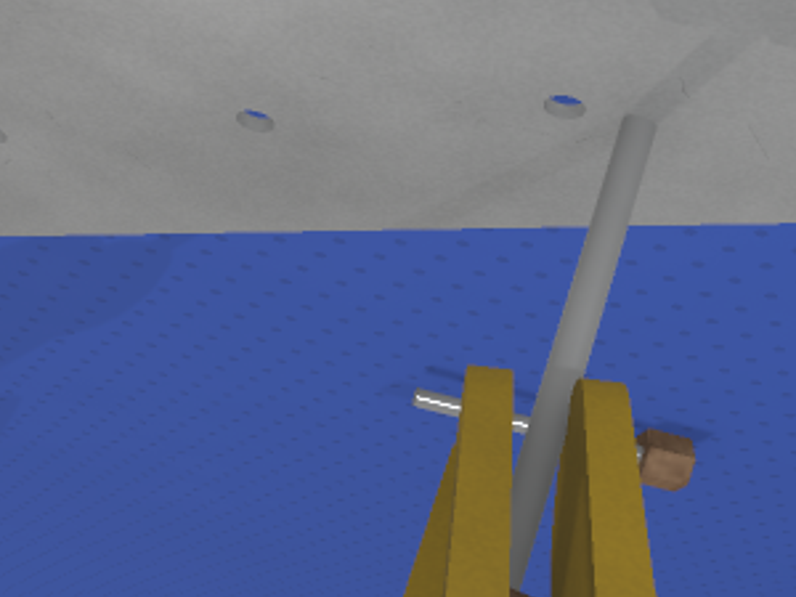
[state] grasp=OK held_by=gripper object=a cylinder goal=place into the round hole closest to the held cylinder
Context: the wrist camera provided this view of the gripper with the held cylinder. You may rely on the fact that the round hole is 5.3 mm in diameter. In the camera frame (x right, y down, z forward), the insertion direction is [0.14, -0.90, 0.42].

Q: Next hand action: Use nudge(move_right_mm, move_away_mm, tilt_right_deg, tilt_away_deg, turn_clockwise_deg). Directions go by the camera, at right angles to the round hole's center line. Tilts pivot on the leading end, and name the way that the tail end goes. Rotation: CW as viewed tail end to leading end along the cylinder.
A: nudge(-9.4, -0.6, 9, -6, 0)
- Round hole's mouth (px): (564, 107)
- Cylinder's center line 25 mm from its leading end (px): (583, 308)
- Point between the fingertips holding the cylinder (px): (532, 424)
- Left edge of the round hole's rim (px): (543, 104)
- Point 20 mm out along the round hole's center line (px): (542, 251)
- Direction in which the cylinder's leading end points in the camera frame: [0.29, -0.90, 0.32]
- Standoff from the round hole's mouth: 0.5 mm
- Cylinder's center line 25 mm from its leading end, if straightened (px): (616, 307)
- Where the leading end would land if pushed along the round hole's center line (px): (639, 120)
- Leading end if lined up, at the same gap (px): (564, 111)
